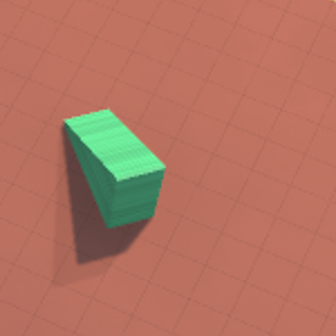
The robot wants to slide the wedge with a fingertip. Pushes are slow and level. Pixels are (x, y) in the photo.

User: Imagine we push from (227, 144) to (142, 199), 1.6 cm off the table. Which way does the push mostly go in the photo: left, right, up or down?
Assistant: left

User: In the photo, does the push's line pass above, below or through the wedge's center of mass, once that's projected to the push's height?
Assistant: Below it

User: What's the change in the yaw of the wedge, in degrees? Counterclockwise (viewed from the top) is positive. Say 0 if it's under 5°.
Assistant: -32
